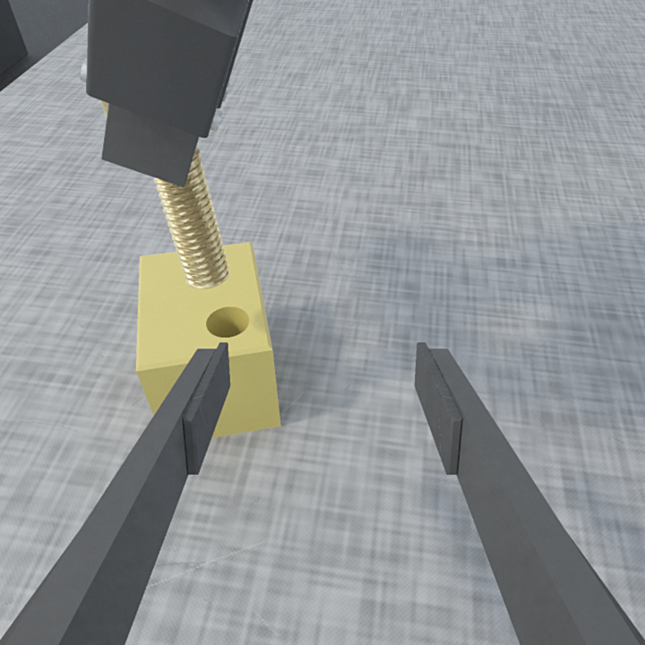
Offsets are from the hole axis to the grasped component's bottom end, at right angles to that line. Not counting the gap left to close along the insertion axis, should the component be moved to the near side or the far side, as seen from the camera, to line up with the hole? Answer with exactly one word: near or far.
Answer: far

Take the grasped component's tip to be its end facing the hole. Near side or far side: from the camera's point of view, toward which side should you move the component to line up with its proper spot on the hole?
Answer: Far side

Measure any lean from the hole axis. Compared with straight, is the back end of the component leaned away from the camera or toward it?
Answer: Away from the camera

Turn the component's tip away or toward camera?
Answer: away

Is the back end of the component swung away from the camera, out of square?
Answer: Yes

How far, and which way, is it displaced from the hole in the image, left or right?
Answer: 3.9 mm left

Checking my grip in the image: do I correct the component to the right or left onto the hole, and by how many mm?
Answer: Right, 3.9 mm

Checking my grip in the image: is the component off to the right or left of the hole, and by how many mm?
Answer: Left, 3.9 mm

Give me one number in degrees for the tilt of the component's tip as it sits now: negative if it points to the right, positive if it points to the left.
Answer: -3.7°

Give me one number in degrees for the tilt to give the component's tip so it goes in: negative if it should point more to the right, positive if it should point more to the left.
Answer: +3.7°
